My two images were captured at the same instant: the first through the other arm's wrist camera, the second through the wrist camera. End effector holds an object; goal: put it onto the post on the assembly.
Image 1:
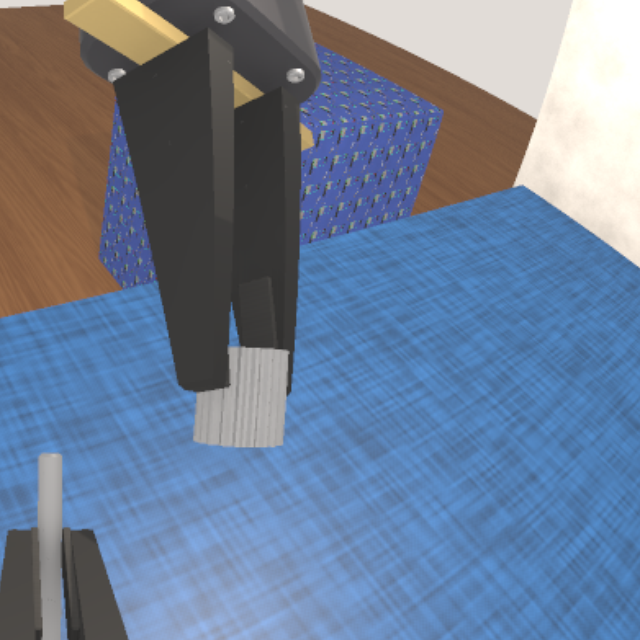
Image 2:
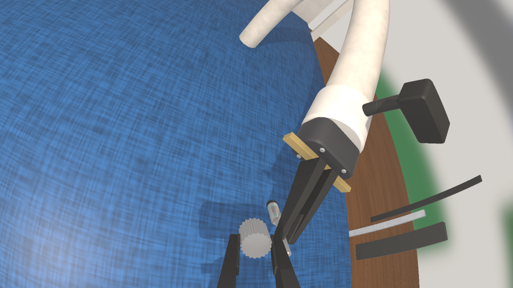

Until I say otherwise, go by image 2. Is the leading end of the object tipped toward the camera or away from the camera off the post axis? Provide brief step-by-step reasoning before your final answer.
If it were straight, the object would be seen about 37° from end-on
It's seen about 31° from end-on
Its tail end leans 37 - 31 = 6° toward the camera, so its leading end points away from the camera
=> Away

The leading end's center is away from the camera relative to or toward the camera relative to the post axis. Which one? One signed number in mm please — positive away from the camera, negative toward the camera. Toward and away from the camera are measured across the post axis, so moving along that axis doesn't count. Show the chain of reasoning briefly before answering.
Image 2: leading end at [252, 230], post at [288, 255]
Image 1: leading end at [238, 442], post at [50, 453]
Let g be the gap along the axis, d the offset away from image 2's camera, and s the offset to the right in image 2
s ≈ -21.1 mm
In image 2 it looks -24.5 mm out along the axis: 0.72 g + 0.69 d + 0.06 s = -24.5
In image 1 it looks 1.4 mm out along the axis: 1.0 g + 0.01 d - 0.02 s = 1.4
Solving: g = 1.3 mm, d = -35.1 mm
=> -35.1

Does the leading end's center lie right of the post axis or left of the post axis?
Left
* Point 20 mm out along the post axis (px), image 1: [51, 362]
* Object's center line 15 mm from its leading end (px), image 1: [242, 375]
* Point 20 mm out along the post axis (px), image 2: [294, 272]
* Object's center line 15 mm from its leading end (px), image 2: [255, 241]
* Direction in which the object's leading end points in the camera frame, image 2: [-0.13, -0.13, 0.98]
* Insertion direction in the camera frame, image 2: [-0.11, -0.25, 0.96]
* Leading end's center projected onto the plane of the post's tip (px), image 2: [252, 228]
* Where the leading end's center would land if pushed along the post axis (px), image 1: [238, 449]
